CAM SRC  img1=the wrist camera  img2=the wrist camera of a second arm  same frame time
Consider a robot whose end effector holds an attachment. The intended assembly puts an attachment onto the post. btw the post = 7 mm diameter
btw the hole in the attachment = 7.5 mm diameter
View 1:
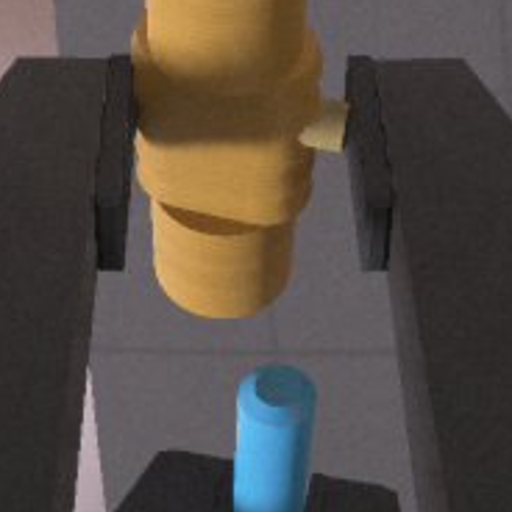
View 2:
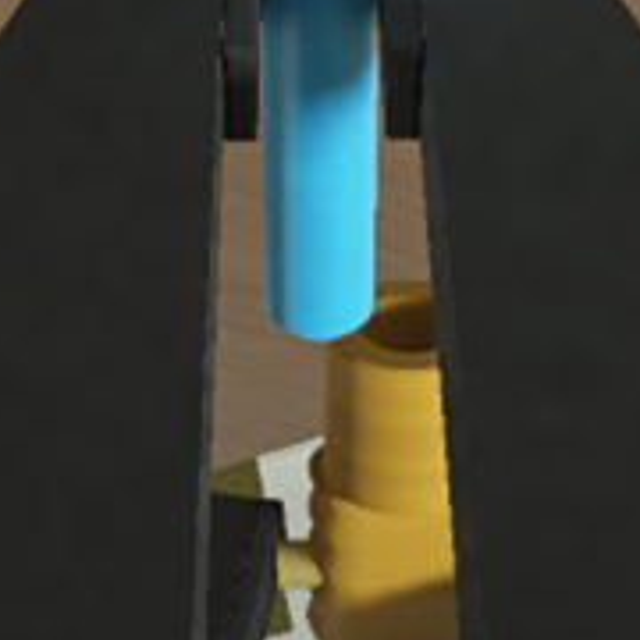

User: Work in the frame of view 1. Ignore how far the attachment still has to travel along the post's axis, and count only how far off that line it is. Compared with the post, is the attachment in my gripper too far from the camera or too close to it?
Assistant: It's too far from the camera.
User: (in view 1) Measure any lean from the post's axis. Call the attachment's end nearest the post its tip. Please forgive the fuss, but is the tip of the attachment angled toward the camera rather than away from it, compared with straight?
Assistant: No
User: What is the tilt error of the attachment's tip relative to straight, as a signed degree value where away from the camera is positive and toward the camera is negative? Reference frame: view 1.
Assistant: +5°
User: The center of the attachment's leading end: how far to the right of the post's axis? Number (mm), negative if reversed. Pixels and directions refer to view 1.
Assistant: -5.4
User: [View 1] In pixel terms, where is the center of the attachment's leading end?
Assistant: (223, 262)
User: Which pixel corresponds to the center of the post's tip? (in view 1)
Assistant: (278, 387)
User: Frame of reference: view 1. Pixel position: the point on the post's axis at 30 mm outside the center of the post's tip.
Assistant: (295, 167)
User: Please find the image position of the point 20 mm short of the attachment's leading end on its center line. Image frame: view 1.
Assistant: (225, 125)
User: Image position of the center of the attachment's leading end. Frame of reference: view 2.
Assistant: (411, 323)
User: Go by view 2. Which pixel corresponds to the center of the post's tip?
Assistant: (319, 319)
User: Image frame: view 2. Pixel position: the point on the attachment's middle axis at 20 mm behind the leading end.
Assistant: (403, 531)
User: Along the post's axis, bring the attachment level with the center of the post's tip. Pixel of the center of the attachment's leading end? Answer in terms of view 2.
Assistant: (413, 248)
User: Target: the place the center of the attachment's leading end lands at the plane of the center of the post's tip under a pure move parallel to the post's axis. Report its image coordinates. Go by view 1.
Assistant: (222, 307)
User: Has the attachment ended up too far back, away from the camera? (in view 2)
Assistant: Yes
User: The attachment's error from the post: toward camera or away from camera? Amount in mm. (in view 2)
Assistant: Away from camera, 8.1 mm.
